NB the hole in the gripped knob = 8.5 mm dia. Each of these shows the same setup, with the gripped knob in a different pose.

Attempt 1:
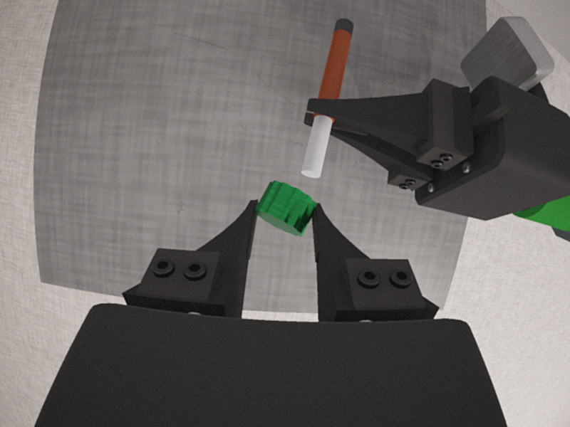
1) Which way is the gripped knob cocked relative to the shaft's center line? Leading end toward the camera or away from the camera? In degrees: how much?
away, 1.3°
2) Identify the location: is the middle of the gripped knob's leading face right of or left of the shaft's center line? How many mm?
left, 5 mm

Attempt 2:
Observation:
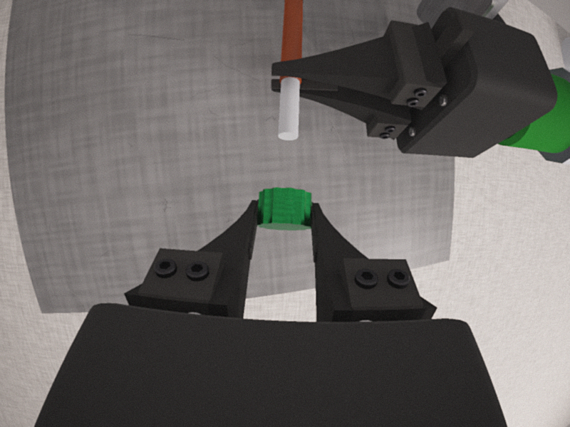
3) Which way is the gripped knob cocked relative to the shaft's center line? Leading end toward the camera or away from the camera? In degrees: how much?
0.0°
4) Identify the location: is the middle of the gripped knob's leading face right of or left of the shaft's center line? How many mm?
0 mm
